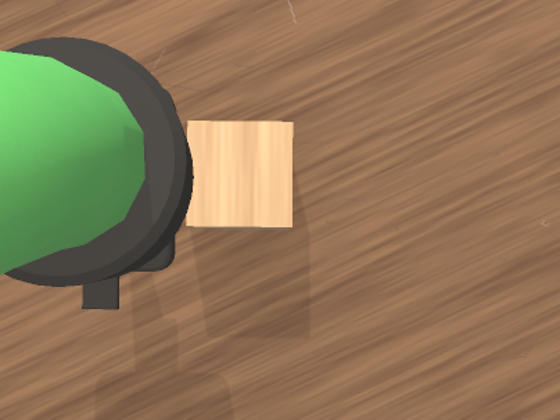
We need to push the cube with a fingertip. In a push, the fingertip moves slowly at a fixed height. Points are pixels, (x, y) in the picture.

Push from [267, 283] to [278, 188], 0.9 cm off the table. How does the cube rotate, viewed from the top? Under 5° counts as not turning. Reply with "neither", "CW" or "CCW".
CCW
